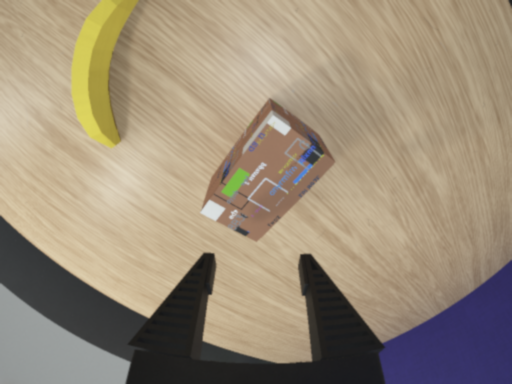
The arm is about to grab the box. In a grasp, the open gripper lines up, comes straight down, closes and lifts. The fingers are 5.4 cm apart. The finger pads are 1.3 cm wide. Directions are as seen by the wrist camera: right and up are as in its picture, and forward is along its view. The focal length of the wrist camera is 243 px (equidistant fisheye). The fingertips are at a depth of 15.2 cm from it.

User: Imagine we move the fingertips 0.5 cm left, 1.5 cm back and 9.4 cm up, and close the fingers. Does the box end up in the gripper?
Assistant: No

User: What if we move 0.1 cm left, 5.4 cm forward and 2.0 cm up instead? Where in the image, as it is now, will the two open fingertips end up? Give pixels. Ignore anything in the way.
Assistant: (224, 219) and (286, 220)

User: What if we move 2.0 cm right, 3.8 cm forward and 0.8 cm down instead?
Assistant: (248, 255) and (314, 255)

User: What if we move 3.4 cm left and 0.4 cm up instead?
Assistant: (166, 250) and (246, 254)

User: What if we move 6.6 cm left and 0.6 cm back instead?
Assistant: (122, 255) and (195, 262)
